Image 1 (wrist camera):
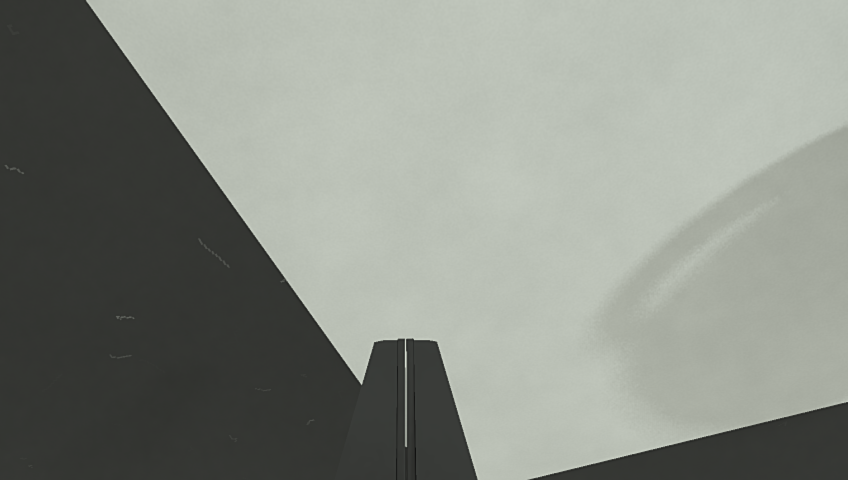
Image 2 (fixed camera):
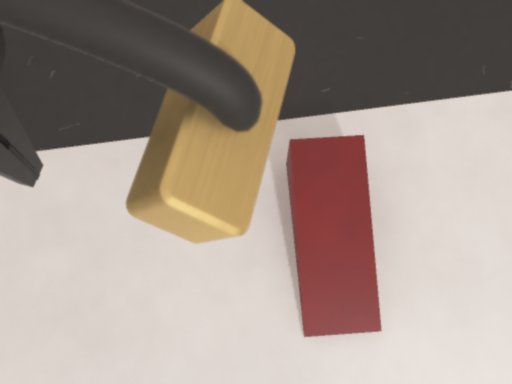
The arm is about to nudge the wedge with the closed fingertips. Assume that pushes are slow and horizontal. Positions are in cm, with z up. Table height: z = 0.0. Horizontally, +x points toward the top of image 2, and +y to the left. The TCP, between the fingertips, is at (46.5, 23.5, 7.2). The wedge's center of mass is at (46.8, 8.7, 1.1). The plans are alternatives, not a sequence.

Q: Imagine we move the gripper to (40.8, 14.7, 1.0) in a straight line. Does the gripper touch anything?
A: No.

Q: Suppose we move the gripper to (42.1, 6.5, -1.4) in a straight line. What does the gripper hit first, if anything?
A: The wedge

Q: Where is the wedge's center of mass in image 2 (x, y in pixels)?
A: (329, 212)

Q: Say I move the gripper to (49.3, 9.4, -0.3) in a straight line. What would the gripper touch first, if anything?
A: The wedge

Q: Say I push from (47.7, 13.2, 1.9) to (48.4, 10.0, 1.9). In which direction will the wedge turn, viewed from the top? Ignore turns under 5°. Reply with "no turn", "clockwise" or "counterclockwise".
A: clockwise

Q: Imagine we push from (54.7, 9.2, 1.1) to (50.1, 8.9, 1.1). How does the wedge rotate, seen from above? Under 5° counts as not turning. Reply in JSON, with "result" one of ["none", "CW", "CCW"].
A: {"result": "none"}

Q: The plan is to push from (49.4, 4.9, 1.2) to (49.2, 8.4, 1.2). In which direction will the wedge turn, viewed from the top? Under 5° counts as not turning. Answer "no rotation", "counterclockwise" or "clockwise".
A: counterclockwise

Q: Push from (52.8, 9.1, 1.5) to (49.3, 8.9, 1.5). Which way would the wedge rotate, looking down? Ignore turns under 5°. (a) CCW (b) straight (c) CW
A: b
